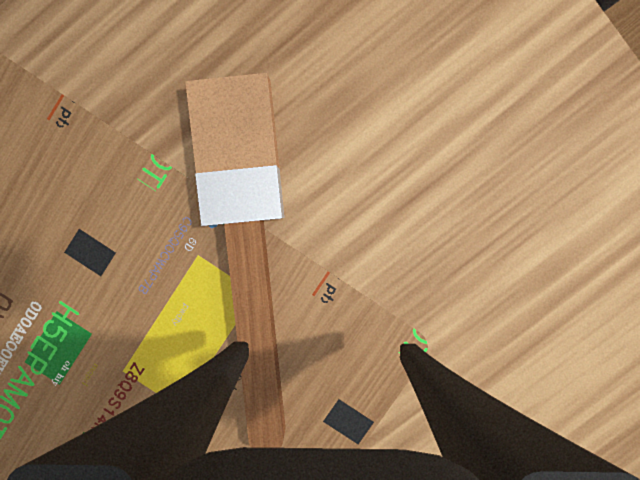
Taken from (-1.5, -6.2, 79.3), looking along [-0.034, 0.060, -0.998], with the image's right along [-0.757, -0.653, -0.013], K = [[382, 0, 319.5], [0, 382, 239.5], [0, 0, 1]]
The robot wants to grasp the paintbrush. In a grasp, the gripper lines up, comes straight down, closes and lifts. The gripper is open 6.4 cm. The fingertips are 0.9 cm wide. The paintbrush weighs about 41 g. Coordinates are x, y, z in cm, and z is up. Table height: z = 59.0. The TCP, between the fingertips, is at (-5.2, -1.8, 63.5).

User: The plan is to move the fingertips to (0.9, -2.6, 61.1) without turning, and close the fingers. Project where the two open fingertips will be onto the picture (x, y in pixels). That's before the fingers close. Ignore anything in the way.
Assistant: (171, 239) and (305, 240)

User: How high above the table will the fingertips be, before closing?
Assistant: 2.1 cm

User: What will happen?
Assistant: The fingers miss it, and close on air.

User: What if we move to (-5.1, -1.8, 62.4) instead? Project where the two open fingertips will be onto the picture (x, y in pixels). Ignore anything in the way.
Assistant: (251, 341) and (393, 342)

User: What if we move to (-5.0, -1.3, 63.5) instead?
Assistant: (237, 354) and (388, 356)
